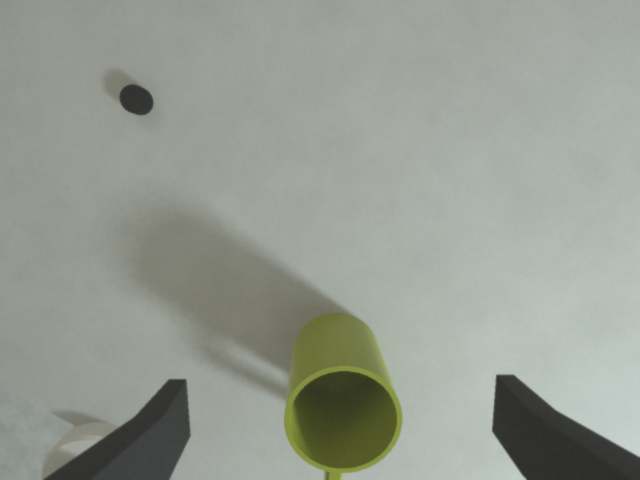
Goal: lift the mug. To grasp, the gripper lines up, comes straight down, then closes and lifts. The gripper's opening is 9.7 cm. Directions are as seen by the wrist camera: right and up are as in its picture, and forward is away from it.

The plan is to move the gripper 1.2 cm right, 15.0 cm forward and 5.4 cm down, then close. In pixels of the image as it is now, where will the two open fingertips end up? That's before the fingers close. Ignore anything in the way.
[278, 390] and [414, 388]

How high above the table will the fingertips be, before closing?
7.0 cm

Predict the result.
It's held firmly, and lifts cleanly.

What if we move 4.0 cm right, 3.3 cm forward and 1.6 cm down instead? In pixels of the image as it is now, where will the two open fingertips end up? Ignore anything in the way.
[315, 410] and [554, 407]

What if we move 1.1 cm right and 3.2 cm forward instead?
[242, 373] and [484, 369]
